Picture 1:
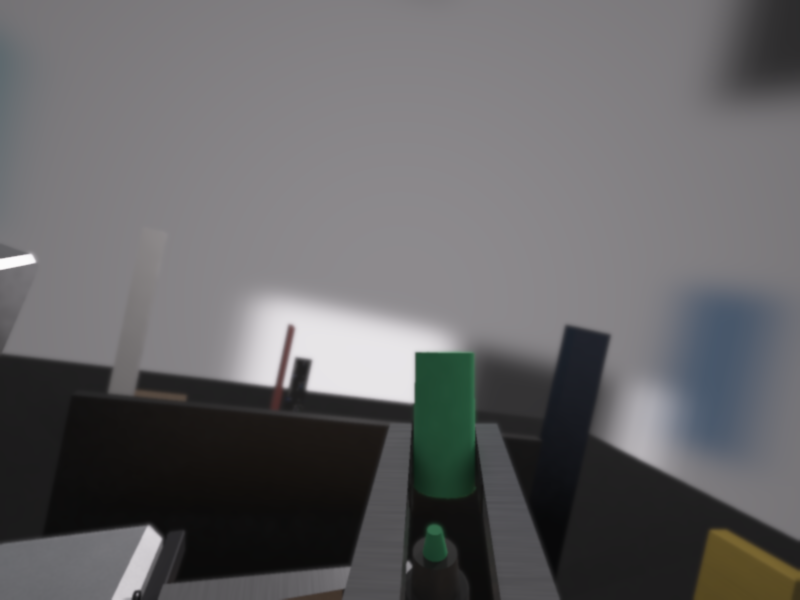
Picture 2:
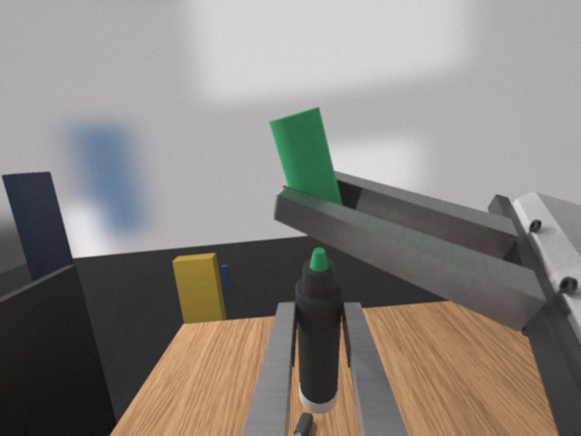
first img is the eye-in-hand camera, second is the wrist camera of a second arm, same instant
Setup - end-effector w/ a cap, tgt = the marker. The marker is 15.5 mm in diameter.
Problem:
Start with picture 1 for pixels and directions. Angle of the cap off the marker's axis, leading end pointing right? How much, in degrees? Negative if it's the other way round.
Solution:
-1
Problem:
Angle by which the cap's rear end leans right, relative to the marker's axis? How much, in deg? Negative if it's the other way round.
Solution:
1
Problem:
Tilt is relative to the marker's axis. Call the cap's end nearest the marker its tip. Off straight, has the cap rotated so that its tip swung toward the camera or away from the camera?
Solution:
Toward the camera
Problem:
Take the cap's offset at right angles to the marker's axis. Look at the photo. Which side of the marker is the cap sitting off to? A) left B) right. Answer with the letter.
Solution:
B
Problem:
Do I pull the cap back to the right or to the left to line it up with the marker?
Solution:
left
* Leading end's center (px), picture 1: (444, 486)
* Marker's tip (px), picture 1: (434, 529)
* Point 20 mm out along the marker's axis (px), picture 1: (433, 471)
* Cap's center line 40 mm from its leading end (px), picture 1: (444, 355)
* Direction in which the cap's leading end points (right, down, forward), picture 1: [-0.01, 0.99, -0.10]
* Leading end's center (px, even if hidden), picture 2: (321, 216)
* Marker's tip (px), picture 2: (319, 250)
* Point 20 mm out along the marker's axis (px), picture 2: (319, 208)
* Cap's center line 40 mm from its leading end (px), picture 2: (294, 117)
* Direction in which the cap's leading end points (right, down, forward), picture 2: [0.27, 0.90, 0.33]
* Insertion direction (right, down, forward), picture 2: [0.04, 0.89, 0.46]
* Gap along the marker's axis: 14.5 mm
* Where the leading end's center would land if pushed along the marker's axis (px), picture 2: (320, 247)
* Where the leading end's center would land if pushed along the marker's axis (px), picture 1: (444, 529)
